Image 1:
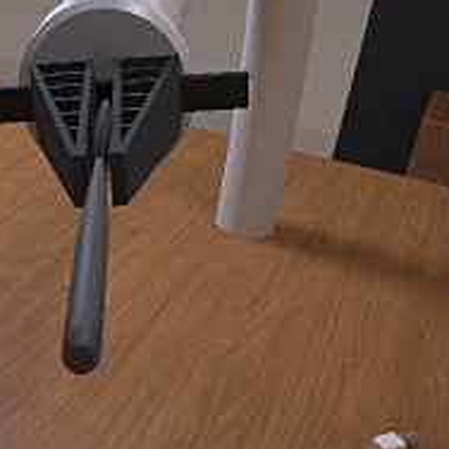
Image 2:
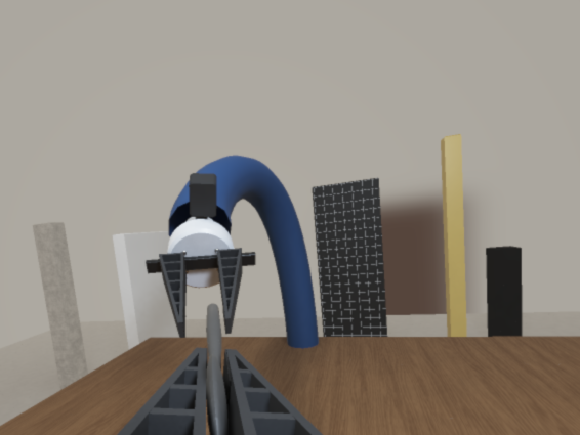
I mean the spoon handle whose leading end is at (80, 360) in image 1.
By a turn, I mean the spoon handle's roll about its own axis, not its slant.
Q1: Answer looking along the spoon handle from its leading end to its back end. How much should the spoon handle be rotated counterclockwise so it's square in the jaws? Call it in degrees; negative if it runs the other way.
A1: 10
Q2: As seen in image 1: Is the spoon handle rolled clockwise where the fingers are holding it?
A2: Yes
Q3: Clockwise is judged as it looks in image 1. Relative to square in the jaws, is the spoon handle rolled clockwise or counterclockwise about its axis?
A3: Clockwise
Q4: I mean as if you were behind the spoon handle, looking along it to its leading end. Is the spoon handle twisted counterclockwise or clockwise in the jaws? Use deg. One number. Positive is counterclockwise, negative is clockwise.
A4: 10
